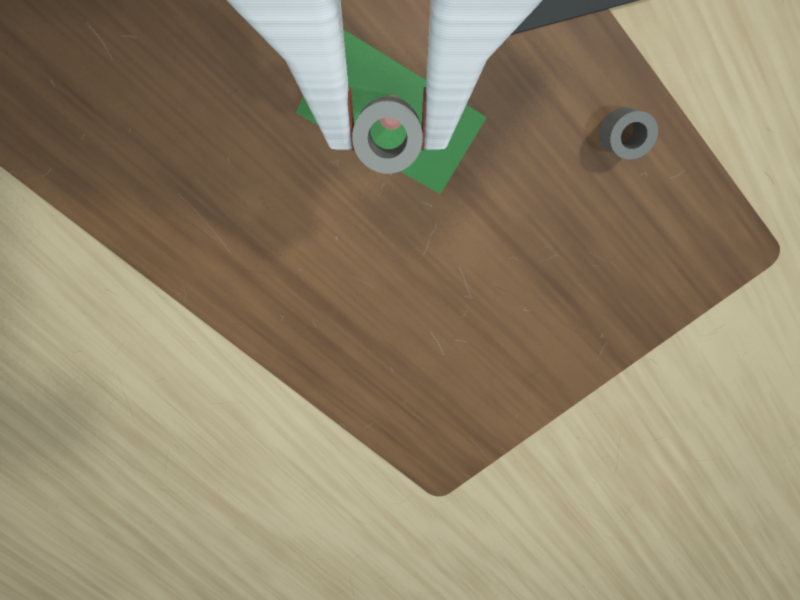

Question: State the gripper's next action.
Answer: It's lined up and straight, so guide it straight on.
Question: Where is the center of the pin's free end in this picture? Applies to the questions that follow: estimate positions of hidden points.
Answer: (391, 117)
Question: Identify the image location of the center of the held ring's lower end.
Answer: (388, 130)
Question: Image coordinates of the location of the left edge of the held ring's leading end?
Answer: (356, 130)
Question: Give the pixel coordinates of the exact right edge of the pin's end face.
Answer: (398, 117)
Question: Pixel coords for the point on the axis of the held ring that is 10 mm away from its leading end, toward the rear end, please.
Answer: (387, 136)
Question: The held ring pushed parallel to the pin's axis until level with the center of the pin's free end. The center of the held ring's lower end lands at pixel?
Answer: (390, 115)
